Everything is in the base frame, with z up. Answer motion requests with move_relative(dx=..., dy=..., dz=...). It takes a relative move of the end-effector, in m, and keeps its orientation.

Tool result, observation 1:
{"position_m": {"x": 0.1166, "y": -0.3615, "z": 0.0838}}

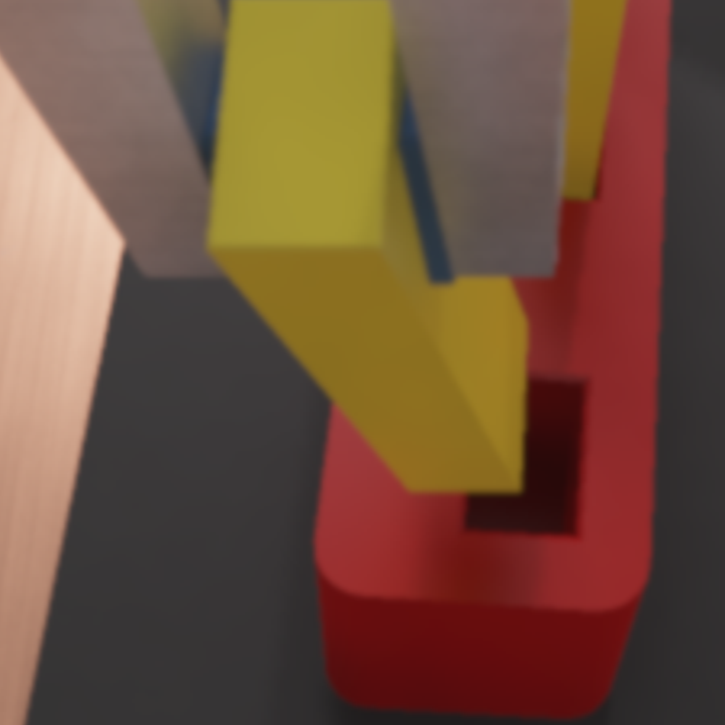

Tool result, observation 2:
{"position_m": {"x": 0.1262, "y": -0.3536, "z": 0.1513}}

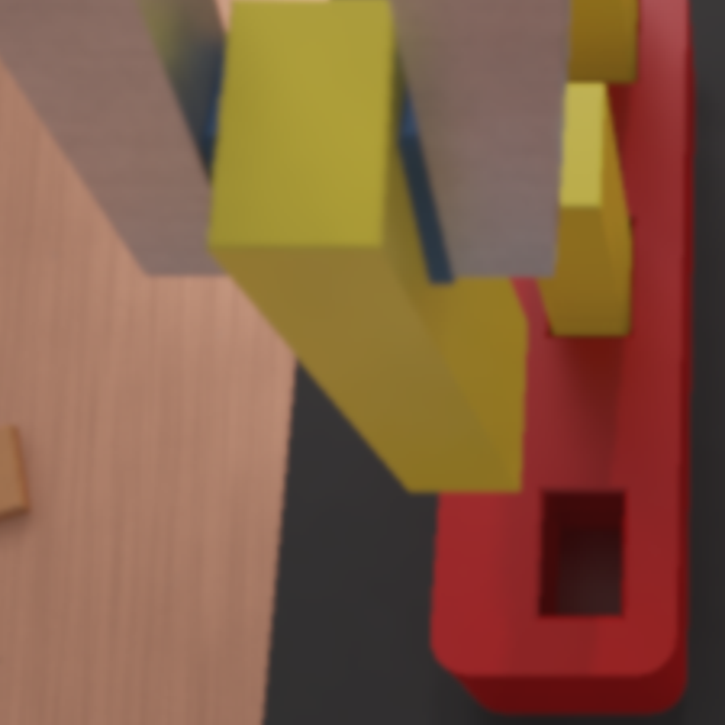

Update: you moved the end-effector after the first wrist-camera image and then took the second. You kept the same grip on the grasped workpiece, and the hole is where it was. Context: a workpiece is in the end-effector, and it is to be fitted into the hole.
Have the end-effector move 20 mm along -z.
move_relative(dx=0.0000, dy=0.0000, dz=-0.0200)
